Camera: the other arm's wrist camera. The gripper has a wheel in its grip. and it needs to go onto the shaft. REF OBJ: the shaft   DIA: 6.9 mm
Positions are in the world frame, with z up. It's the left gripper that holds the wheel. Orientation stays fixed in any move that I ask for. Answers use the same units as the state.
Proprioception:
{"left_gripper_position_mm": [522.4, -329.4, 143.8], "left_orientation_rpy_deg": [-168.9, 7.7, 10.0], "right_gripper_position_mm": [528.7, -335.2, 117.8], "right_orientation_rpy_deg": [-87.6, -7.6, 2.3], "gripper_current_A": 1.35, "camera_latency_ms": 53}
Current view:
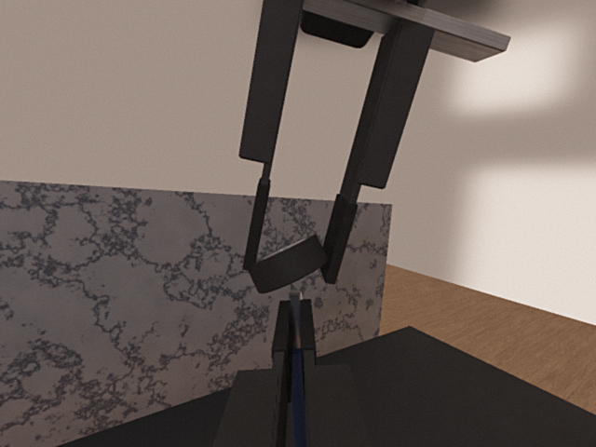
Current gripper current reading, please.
1.35 A
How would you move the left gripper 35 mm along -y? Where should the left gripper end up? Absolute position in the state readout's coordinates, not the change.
[522.4, -364.4, 143.8]
